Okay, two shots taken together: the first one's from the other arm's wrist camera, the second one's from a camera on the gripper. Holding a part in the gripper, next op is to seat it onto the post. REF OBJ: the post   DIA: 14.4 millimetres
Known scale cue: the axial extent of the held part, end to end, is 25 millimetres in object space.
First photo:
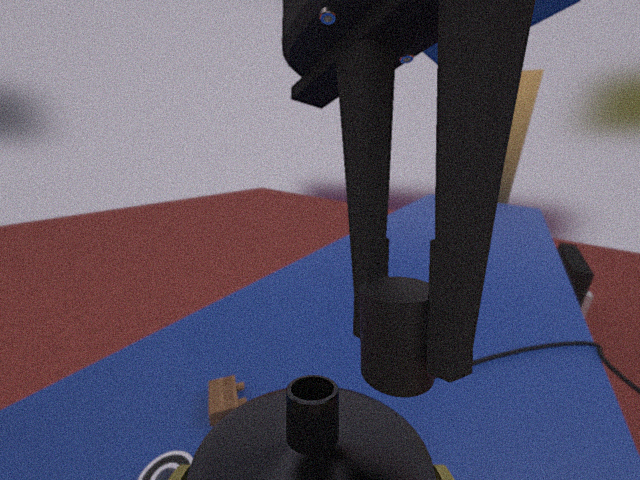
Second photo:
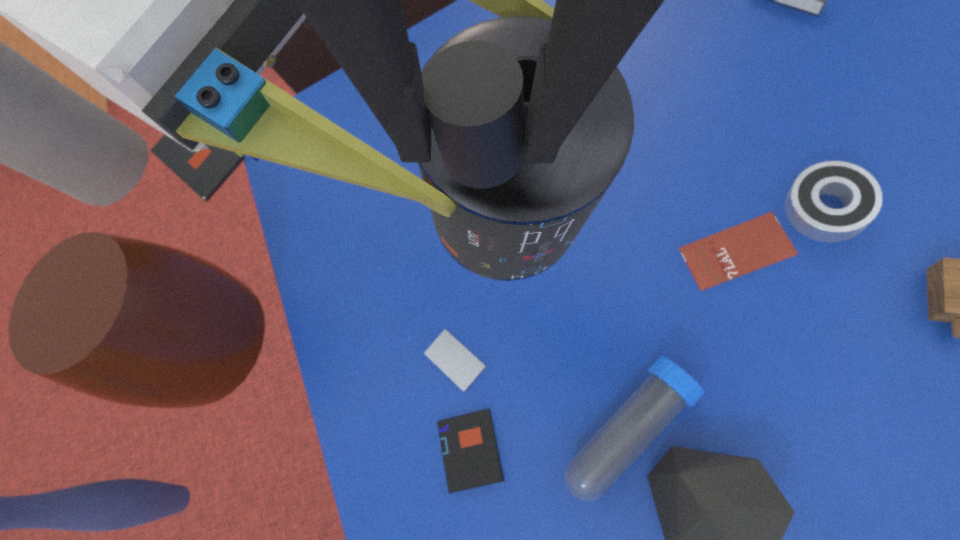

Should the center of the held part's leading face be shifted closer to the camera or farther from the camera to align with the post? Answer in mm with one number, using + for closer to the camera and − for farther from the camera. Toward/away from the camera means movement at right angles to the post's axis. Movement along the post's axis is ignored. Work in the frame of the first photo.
5
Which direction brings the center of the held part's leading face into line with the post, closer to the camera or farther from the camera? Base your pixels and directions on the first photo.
Closer
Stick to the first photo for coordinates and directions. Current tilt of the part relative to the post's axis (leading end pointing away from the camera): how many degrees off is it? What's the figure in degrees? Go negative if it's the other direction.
9.1
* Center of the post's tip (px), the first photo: (312, 387)
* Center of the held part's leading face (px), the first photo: (396, 372)
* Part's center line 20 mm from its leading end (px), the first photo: (397, 304)
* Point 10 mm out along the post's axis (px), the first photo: (312, 351)
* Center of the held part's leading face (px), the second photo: (483, 151)
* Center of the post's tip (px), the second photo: (527, 80)
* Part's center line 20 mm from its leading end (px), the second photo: (474, 97)
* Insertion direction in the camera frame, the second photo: [-0.01, 0.21, 0.98]
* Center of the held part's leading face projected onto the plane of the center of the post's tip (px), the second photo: (483, 157)
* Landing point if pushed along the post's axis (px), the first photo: (396, 384)
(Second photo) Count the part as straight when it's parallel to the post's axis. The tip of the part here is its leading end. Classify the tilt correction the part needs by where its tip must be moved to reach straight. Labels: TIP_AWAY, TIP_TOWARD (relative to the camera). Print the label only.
TIP_AWAY
